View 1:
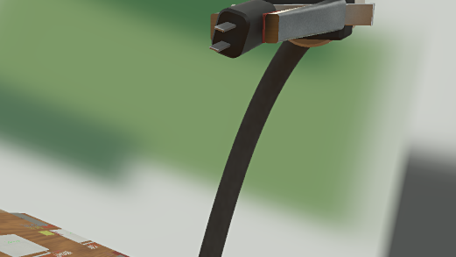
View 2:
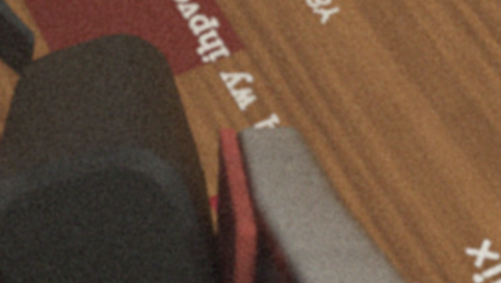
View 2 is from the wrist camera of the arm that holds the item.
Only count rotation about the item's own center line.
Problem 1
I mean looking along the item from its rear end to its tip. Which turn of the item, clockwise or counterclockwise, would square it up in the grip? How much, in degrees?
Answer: Clockwise, 18°

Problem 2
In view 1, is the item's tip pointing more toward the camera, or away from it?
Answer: Toward
